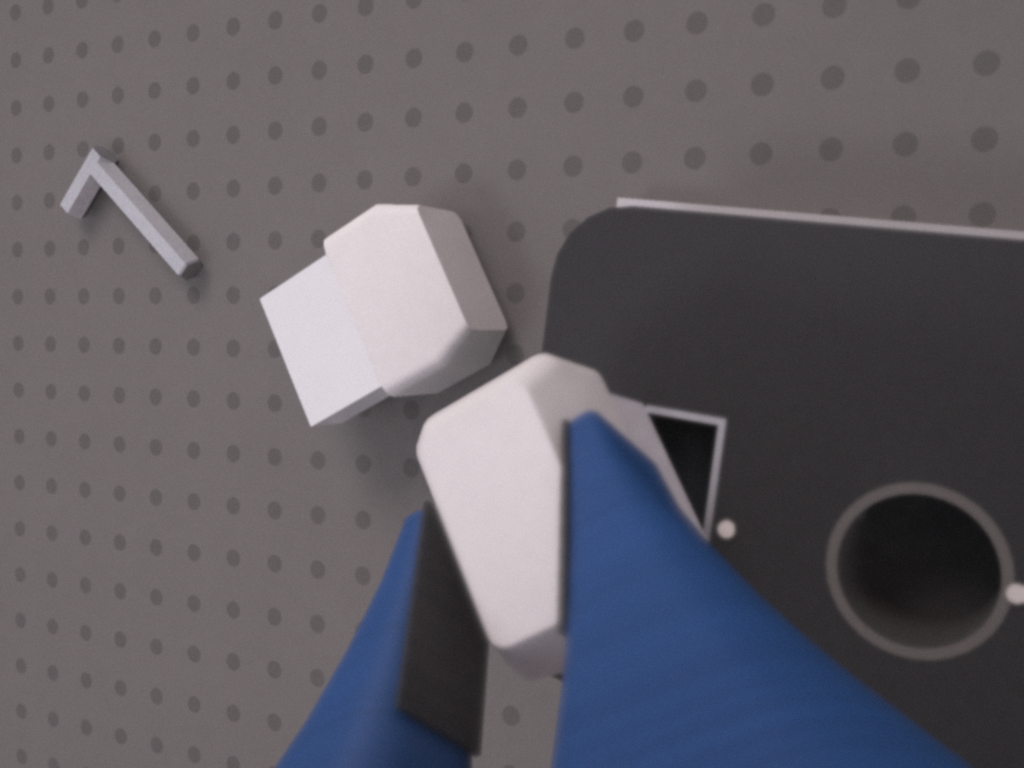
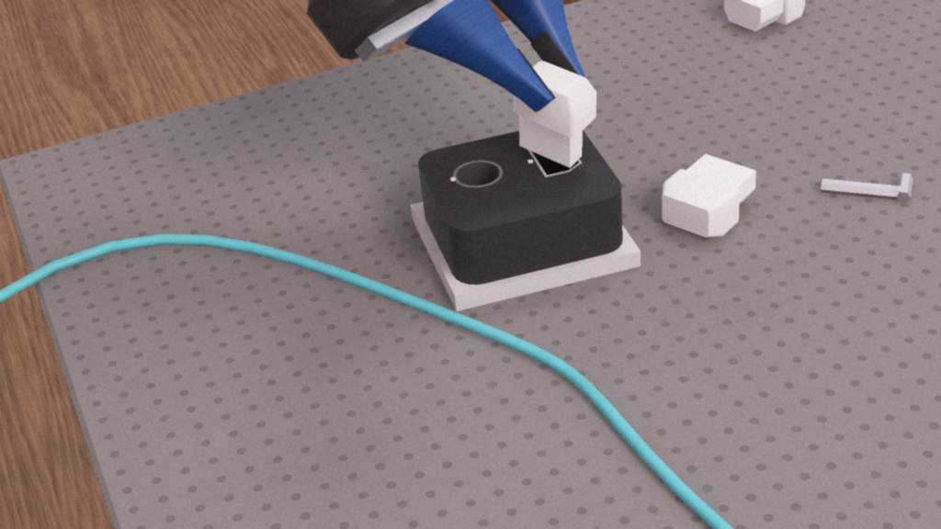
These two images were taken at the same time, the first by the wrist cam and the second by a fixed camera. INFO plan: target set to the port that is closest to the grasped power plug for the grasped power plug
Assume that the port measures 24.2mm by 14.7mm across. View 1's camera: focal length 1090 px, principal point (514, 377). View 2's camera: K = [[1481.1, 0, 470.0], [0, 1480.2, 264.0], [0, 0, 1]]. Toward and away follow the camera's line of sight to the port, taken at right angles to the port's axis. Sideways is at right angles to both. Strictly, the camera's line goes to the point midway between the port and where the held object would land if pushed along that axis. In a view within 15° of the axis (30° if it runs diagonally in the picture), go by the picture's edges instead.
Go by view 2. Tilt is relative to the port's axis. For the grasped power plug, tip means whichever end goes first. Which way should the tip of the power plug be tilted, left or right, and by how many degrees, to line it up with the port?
Right, 3 degrees
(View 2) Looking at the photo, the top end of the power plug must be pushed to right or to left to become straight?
left
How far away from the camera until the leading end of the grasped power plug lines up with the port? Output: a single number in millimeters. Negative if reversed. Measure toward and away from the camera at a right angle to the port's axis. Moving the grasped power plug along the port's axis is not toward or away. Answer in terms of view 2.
-0.3
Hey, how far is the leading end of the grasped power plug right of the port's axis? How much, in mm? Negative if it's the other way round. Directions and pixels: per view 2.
0.1
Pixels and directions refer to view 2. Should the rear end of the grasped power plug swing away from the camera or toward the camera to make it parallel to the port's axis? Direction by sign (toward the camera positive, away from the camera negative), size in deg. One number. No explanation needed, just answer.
-9
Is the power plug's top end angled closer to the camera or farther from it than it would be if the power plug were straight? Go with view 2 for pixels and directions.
It's angled closer to the camera.
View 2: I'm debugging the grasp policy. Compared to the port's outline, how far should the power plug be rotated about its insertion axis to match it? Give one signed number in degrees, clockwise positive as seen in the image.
37°
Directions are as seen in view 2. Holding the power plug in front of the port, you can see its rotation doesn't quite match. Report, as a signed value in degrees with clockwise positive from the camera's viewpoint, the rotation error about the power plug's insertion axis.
-37 degrees
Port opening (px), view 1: (647, 511)
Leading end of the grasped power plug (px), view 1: (634, 517)
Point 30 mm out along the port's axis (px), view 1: (540, 554)
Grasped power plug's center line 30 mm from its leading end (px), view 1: (526, 514)
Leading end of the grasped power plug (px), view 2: (554, 147)
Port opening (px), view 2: (554, 156)
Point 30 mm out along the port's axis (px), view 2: (550, 89)
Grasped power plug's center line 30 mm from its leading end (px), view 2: (554, 86)
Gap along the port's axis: 4.0 mm
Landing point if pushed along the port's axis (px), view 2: (554, 155)
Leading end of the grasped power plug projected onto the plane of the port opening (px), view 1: (645, 512)
